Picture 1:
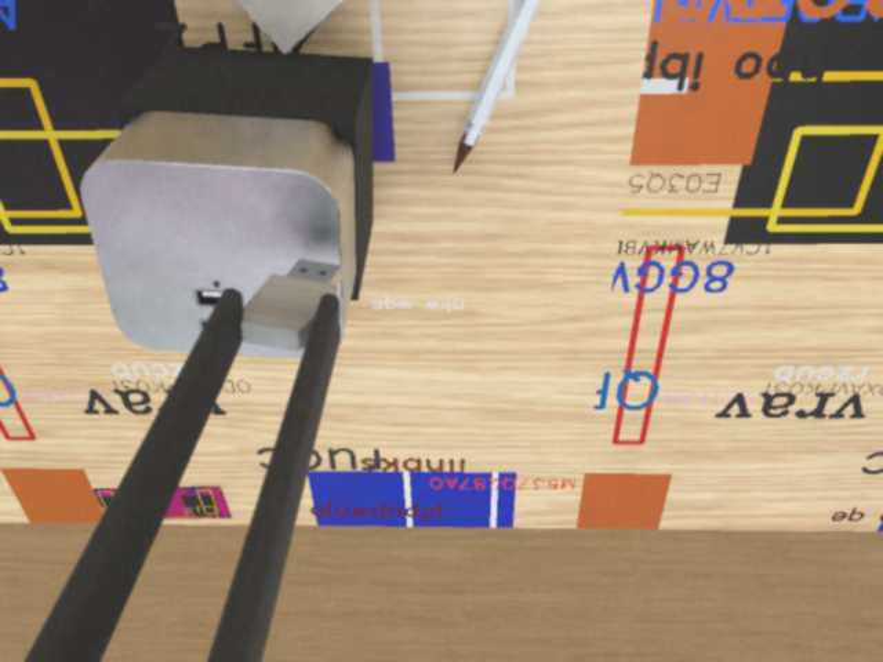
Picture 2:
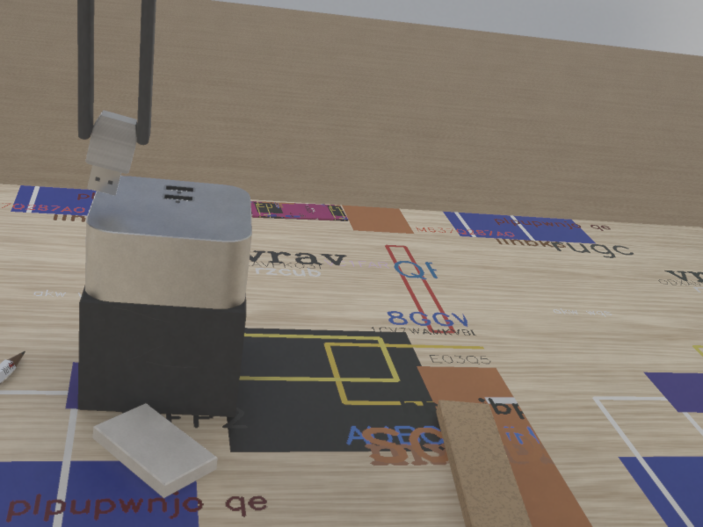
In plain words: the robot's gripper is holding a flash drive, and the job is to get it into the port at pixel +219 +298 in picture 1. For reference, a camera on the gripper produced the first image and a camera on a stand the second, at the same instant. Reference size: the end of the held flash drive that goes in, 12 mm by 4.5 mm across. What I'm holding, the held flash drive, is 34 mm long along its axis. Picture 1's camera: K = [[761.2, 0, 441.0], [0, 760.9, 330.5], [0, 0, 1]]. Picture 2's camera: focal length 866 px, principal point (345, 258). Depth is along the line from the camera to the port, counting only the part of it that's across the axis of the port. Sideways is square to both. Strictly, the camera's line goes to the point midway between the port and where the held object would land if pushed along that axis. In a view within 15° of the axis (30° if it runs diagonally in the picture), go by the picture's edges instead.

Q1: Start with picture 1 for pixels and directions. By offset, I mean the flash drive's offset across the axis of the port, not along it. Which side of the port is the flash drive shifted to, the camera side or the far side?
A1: The camera side, 27 mm.
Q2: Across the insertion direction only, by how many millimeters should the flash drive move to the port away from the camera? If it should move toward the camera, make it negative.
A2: +27 mm
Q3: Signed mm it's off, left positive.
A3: -23 mm
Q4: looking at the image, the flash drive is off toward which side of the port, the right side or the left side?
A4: the right side
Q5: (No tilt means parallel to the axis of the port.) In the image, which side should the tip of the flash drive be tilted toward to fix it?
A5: Left
